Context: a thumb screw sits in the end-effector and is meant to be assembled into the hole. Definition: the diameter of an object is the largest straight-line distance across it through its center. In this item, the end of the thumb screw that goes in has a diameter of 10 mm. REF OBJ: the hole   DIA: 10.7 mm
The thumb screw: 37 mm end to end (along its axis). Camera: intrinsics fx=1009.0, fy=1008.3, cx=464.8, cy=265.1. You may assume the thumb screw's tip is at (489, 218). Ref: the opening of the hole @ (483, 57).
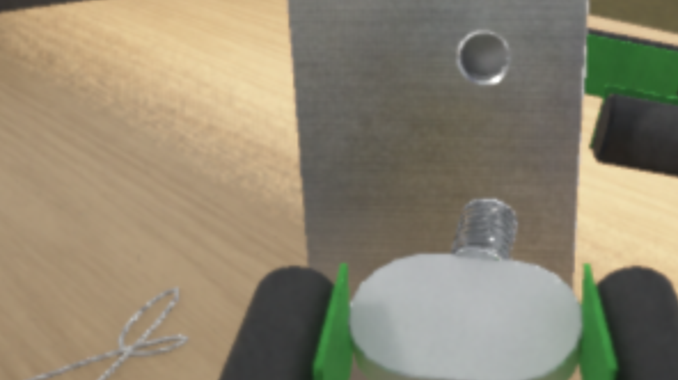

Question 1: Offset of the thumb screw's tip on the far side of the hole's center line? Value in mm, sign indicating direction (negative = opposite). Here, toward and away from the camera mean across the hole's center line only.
11.2
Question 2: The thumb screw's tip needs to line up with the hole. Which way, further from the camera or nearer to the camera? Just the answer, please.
nearer
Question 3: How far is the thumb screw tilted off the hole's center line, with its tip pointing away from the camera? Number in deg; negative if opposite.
-20.9
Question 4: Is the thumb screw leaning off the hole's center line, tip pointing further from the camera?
no
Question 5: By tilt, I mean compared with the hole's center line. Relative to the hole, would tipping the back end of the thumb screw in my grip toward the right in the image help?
Yes
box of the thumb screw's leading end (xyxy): [461, 197, 517, 238]
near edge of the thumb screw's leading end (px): (491, 198)
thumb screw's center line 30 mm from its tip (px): (459, 356)
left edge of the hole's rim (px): (459, 55)
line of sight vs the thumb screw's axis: 44.5 degrees
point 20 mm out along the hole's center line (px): (479, 83)
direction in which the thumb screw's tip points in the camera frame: [0.17, -0.72, 0.68]
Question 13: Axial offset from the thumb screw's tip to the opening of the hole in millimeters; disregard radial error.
Hard to tell when looking along the axis: probably 49 to 72 mm. A side view would settle it.
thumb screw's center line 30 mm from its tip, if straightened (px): (481, 302)
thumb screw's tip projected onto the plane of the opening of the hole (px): (499, 109)
